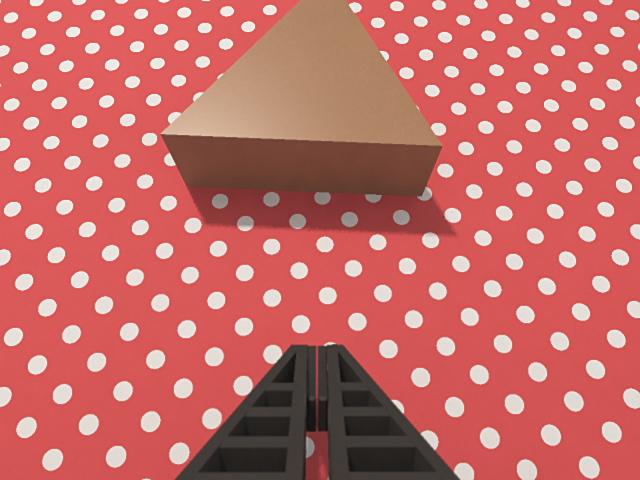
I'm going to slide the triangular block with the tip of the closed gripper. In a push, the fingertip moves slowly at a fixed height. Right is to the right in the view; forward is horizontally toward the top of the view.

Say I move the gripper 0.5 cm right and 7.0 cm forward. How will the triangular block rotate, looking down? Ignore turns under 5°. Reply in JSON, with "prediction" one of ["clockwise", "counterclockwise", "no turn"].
{"prediction": "counterclockwise"}
